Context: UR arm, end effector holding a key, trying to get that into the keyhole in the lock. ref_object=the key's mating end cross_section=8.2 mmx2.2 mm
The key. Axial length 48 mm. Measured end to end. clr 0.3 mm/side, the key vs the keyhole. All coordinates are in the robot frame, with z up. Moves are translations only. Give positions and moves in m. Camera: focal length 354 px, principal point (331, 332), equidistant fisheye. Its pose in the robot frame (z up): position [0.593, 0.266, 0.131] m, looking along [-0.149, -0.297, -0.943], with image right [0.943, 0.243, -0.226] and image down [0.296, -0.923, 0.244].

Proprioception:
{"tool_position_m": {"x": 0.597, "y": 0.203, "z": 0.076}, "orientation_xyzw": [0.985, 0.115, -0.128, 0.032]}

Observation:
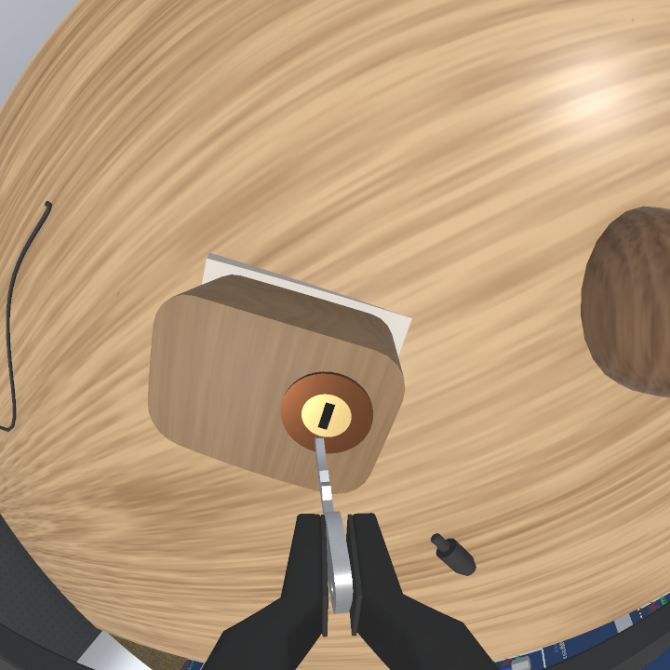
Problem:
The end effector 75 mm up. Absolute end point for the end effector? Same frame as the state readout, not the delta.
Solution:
{"x": 0.597, "y": 0.203, "z": 0.151}
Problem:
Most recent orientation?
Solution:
[0.985, 0.115, -0.128, 0.032]
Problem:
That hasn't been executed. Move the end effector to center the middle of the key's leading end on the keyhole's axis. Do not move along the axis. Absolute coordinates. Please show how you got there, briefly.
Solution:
Now at {"x": 0.597, "y": 0.203, "z": 0.076}
Move by {"x": 0.001, "y": 0.006, "z": 0.000}
x: 0.597 + 0.001 = 0.598
y: 0.203 + 0.006 = 0.209
z: 0.076 + 0.000 = 0.076
Final answer: {"x": 0.598, "y": 0.209, "z": 0.076}
